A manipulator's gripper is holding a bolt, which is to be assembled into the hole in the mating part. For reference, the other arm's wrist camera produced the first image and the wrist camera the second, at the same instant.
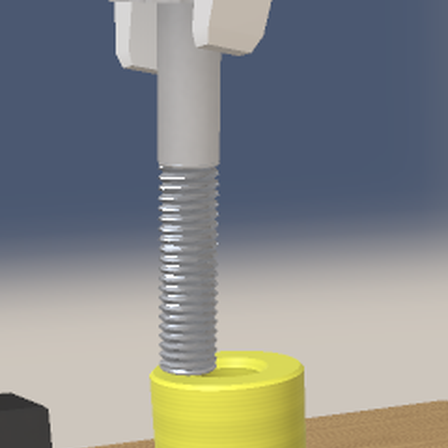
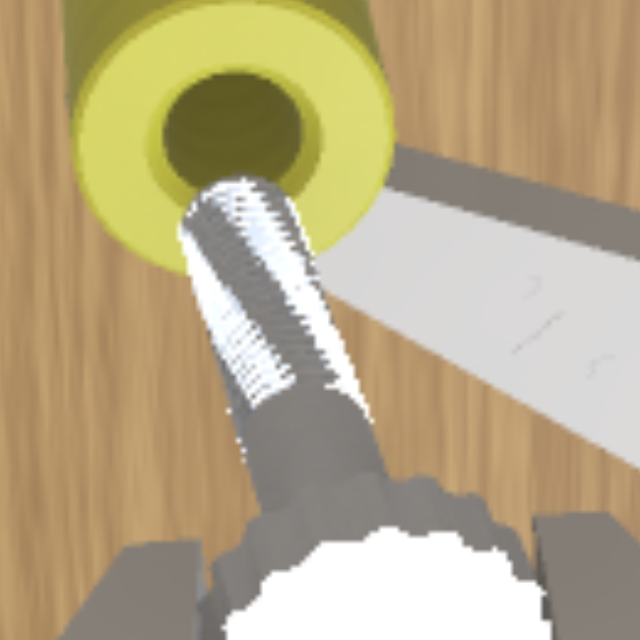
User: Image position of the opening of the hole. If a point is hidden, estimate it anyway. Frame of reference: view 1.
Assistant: (226, 367)
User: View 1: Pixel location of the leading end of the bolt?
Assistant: (188, 367)
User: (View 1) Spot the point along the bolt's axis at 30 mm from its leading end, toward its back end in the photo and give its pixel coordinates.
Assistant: (188, 49)
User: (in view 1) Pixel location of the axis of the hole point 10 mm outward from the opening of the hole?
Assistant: (221, 269)
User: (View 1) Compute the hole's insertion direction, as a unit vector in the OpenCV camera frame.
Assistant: [0.06, 0.93, 0.36]
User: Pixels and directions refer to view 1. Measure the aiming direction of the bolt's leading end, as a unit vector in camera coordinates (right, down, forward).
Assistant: [-0.01, 0.91, 0.41]
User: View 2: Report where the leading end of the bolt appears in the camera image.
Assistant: (238, 225)
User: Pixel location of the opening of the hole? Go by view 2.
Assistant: (234, 144)
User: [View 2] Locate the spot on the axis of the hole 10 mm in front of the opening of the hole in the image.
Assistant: (250, 250)
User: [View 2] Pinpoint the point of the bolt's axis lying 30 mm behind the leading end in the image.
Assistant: (347, 564)
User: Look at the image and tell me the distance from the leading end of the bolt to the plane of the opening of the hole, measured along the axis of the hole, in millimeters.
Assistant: 0.6 mm
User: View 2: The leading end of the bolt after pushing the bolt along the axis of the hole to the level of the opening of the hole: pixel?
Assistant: (237, 219)
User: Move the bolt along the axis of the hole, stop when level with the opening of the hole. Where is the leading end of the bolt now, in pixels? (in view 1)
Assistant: (188, 373)
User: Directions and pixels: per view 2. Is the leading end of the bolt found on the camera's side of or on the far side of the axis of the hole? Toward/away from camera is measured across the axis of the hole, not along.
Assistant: far side
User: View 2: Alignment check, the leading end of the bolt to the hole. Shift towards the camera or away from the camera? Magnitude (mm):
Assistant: towards, 4.3 mm
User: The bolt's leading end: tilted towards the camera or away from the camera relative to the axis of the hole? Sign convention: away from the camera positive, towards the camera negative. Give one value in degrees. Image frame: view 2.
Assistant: 2
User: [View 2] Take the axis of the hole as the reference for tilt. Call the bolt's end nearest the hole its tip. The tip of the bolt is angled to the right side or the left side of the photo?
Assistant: It is angled to the left side.
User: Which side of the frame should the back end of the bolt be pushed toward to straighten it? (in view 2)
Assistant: Left
